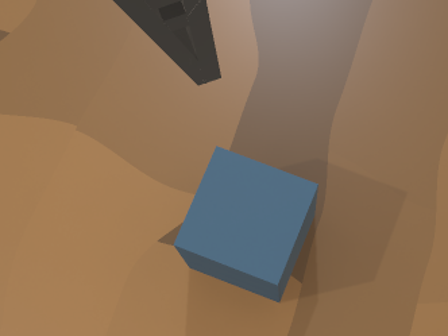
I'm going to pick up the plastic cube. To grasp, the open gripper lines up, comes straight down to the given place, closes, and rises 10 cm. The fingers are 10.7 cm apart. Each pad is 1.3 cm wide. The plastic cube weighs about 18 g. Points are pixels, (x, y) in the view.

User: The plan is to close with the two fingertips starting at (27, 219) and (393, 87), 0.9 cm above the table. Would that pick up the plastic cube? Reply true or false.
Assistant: false
